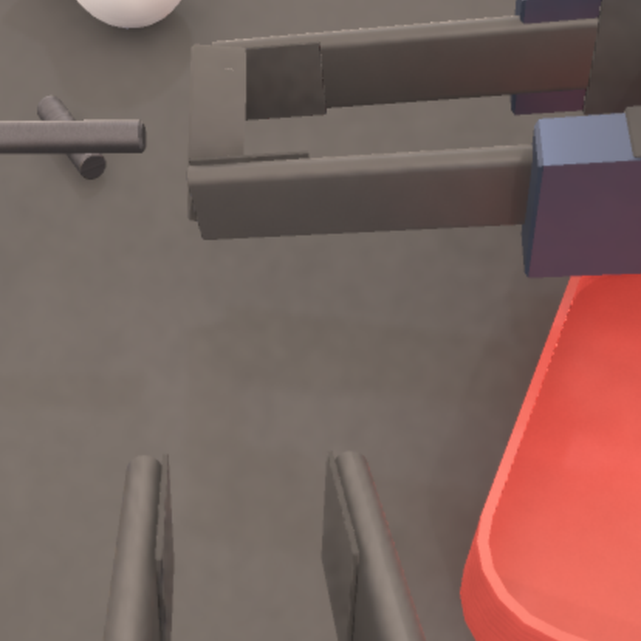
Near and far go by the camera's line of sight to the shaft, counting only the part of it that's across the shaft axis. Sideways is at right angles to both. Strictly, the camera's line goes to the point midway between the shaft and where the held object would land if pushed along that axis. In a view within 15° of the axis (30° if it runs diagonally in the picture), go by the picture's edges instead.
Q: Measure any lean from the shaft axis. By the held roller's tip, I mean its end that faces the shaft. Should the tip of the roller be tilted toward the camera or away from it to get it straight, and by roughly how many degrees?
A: Away from the camera, 7°
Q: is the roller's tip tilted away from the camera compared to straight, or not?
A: no
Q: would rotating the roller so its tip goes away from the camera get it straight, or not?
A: yes
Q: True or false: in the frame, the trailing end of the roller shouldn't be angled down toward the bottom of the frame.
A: True
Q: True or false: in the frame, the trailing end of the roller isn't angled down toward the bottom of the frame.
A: False
